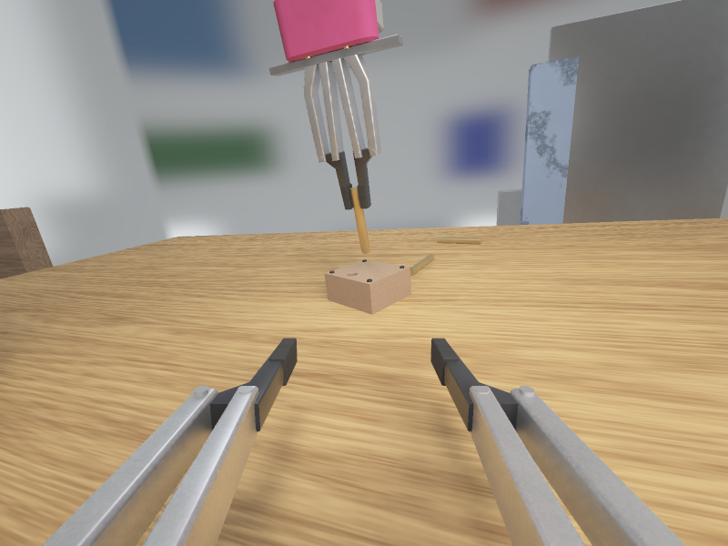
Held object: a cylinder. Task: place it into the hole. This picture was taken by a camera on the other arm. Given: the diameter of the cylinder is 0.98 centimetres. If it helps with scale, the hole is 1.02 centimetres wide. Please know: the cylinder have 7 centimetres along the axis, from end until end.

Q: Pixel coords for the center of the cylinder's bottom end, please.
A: x=366, y=251

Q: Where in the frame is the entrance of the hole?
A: x=351, y=274

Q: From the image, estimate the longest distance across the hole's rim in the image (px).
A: 10

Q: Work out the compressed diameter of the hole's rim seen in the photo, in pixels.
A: 3

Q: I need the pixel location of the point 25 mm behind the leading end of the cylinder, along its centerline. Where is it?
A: x=362, y=230

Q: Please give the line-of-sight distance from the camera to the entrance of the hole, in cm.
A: 30.6 cm

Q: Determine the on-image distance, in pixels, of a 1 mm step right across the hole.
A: 1.0

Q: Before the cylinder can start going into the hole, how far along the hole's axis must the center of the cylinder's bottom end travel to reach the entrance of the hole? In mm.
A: 11.1 mm

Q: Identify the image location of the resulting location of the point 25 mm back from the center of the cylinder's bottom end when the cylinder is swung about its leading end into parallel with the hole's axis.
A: x=364, y=228

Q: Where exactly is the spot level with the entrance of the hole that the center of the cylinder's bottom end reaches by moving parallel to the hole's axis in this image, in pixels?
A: x=367, y=261

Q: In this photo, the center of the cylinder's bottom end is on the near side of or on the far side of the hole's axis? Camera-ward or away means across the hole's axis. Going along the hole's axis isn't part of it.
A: far side

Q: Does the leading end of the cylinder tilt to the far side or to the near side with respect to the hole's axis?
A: far side

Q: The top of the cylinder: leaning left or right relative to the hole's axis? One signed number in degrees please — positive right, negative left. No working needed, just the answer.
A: -4.9

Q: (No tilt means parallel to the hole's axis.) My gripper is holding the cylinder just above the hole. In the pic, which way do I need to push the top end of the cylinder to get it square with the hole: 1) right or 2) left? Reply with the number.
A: 1

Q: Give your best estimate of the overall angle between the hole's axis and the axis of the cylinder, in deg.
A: 14.7
